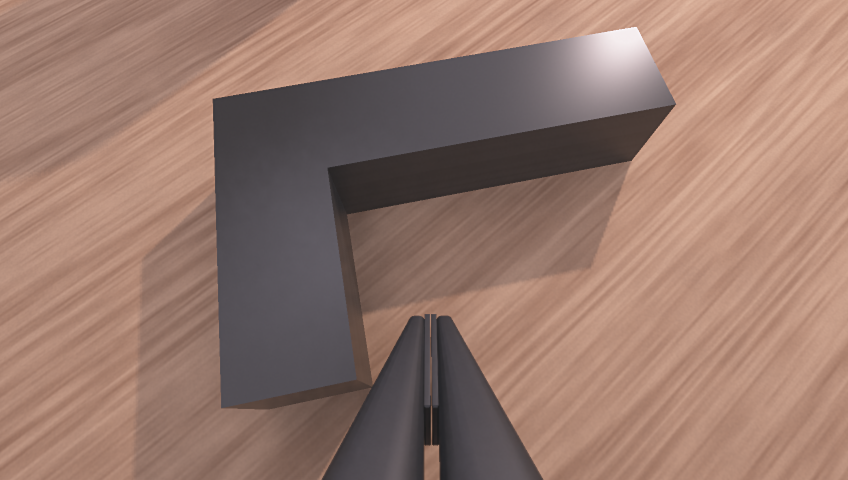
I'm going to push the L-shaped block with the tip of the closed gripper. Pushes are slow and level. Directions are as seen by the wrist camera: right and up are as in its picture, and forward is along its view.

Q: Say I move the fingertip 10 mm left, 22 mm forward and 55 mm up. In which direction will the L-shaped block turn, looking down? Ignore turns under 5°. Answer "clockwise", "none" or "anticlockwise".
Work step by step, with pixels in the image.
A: The push goes from (430, 332) to (393, 128).
In the image, it goes mostly up.
The center of mass is at (401, 175).
The push's line passes through the center of mass.
Pushing up, through the center of mass, slides it with almost no turn.
Answer: none
